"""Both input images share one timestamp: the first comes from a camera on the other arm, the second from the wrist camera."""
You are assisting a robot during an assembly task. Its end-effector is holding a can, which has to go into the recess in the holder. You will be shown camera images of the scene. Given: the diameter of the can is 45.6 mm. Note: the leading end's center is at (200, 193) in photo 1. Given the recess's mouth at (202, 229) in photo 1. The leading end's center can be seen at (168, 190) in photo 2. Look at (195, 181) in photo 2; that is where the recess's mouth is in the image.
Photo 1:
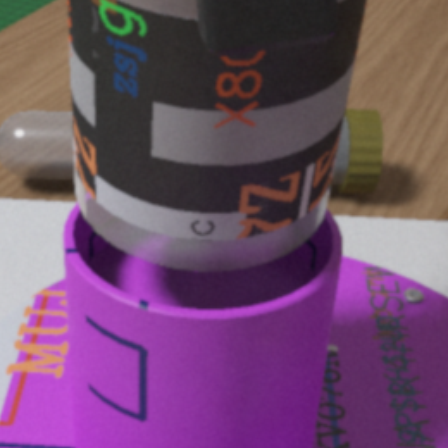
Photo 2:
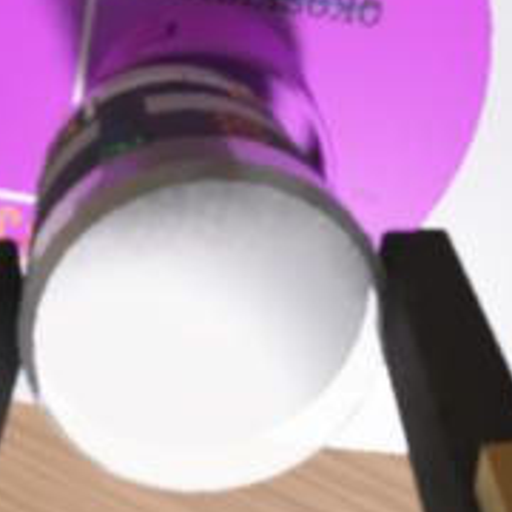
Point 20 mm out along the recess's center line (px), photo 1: (207, 131)
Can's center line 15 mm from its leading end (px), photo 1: (205, 125)
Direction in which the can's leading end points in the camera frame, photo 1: [-0.02, 0.73, 0.68]
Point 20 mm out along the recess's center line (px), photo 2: (192, 220)
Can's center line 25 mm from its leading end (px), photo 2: (182, 242)
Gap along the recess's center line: 4.8 mm
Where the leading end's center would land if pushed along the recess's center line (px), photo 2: (169, 181)
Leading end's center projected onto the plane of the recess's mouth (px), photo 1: (199, 215)
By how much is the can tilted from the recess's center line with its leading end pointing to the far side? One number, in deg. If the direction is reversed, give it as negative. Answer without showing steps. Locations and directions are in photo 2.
1
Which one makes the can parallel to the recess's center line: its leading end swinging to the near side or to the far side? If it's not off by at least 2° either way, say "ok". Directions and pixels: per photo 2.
ok
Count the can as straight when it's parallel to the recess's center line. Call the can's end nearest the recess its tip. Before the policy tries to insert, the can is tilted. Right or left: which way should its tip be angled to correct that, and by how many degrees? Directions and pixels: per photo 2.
Right, 8 degrees
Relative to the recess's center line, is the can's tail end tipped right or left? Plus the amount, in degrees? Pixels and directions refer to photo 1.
1° right
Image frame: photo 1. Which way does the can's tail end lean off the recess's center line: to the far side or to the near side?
Near side
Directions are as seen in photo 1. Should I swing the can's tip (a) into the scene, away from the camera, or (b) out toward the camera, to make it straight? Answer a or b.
b
